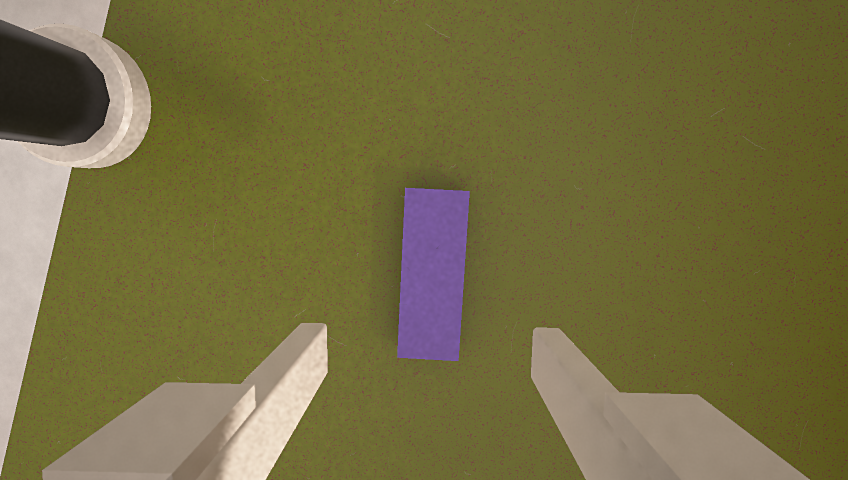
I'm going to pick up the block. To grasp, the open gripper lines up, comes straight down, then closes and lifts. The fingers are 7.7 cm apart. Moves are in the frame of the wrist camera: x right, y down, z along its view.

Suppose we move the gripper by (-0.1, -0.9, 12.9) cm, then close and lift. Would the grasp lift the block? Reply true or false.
true

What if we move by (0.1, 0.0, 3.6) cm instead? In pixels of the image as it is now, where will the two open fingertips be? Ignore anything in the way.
(348, 328) and (512, 331)

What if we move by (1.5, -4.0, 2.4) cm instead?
(375, 241) and (552, 244)

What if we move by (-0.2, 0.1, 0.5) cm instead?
(326, 347) and (523, 351)

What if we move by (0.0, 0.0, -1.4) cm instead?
(317, 359) and (542, 364)

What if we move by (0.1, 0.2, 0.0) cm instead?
(329, 355) and (533, 359)

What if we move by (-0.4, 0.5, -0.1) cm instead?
(316, 362) and (521, 366)

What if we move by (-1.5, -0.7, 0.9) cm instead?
(296, 324) and (489, 328)
